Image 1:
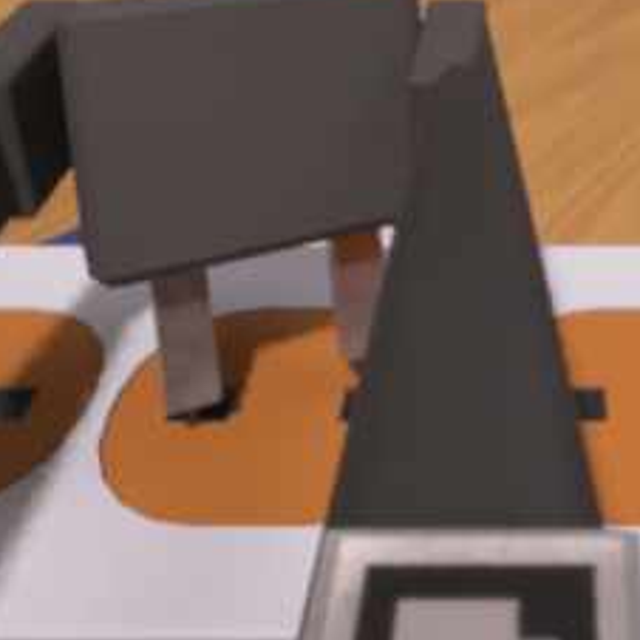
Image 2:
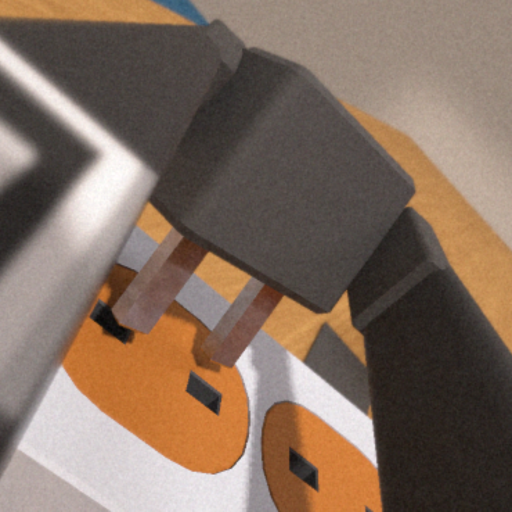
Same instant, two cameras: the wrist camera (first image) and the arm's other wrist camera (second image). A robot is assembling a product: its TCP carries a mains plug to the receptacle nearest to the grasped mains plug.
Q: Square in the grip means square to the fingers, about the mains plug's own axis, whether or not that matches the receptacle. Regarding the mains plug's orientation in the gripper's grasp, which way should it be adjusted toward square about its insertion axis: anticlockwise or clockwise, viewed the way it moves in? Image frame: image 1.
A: Clockwise

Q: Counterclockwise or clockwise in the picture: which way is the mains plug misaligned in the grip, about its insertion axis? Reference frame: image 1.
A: counterclockwise

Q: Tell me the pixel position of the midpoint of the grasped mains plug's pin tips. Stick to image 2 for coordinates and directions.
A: (174, 343)

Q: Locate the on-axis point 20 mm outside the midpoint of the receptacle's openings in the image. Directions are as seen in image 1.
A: (270, 279)

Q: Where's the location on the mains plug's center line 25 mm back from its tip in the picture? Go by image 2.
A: (257, 229)

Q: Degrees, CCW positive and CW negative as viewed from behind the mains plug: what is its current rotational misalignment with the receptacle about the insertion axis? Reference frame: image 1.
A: 28°

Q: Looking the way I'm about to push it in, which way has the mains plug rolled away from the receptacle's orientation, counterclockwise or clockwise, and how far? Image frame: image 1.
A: Counterclockwise, 28°.

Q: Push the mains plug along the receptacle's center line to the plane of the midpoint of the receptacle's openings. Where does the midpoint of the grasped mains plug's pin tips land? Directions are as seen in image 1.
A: (286, 403)

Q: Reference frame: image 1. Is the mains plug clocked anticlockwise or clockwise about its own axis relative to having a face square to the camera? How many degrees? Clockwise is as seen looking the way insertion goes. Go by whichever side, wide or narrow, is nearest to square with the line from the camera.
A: 10° anticlockwise

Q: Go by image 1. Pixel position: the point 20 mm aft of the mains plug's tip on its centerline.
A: (265, 224)

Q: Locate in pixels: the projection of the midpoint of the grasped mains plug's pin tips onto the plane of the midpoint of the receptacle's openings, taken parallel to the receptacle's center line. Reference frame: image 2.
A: (158, 357)

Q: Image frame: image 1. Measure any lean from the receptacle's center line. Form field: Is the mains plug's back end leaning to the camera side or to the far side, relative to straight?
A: The back end leans 21° to the far side.

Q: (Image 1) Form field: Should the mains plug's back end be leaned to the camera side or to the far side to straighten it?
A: The back end should be leaned 21° to the camera side.

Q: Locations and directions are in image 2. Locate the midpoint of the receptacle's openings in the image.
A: (159, 357)

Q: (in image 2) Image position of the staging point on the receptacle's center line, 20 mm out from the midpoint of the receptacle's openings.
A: (234, 290)

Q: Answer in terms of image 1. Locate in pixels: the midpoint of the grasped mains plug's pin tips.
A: (282, 378)

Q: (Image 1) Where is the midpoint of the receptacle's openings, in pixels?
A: (287, 403)

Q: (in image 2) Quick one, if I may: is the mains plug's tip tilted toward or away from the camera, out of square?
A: Toward

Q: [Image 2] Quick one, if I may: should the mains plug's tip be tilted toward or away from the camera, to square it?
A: Away
